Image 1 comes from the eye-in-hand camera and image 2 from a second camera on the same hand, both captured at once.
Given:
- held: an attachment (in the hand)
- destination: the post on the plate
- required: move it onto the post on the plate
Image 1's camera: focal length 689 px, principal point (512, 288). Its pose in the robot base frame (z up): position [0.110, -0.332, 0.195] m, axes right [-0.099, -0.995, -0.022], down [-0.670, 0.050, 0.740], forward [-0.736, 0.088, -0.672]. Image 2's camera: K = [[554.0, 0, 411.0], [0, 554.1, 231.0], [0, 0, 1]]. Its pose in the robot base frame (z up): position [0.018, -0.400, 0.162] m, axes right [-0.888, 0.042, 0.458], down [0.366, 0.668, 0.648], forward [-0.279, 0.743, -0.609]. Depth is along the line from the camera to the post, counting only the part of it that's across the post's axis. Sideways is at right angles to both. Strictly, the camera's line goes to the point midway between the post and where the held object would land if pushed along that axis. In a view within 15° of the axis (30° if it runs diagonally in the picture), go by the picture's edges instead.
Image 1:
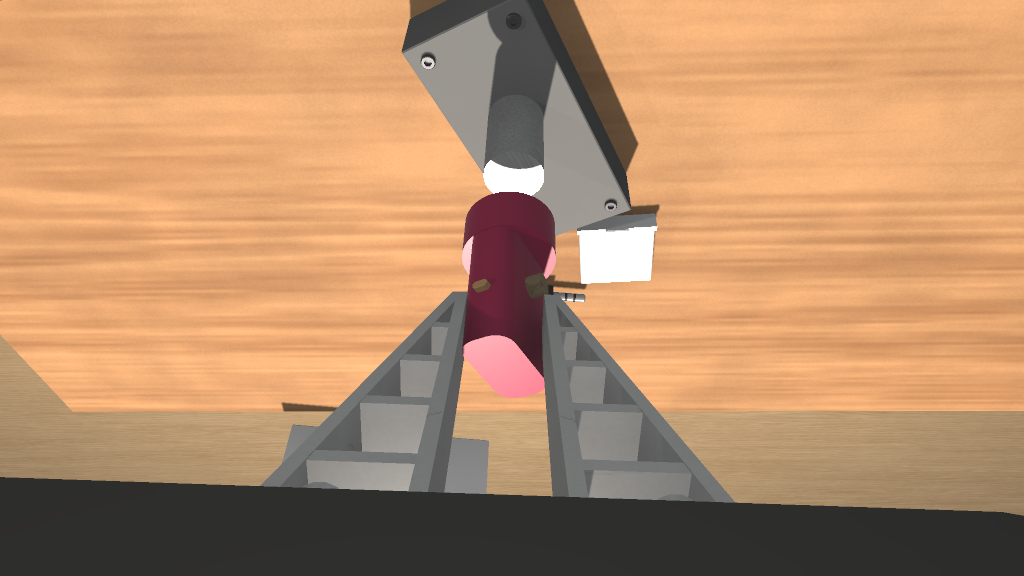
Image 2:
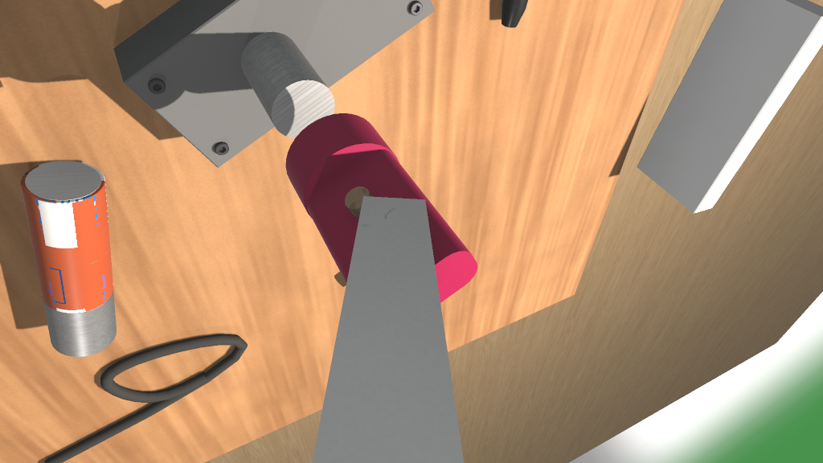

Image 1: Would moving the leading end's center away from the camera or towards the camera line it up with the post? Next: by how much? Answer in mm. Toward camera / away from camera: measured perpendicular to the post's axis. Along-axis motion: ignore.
0 mm

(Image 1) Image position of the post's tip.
(513, 176)

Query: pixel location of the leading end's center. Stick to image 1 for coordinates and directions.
(510, 225)

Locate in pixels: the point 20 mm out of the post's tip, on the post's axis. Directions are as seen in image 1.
(512, 225)

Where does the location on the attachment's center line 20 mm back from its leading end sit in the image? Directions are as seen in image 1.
(508, 282)

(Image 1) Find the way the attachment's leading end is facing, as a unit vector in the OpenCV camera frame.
[0.02, -0.74, 0.67]

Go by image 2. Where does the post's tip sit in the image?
(303, 110)

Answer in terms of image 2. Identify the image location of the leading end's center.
(333, 156)

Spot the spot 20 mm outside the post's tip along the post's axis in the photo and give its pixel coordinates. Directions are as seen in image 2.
(333, 155)

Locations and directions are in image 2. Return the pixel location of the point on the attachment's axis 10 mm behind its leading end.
(350, 181)

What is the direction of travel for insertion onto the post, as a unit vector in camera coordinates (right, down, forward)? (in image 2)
[-0.46, -0.65, 0.61]

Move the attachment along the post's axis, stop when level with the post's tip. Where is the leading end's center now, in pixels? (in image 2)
(304, 112)

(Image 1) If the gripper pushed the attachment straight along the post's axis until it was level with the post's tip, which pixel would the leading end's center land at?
(511, 176)

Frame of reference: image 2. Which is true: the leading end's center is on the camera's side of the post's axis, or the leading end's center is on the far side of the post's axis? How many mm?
1 mm to the far side
